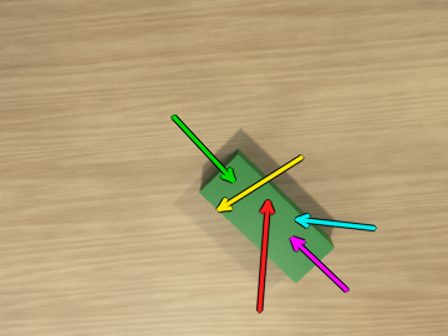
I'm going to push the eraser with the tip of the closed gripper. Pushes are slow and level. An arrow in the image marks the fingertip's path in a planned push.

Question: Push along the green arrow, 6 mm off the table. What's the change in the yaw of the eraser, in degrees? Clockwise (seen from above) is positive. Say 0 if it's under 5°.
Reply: 0
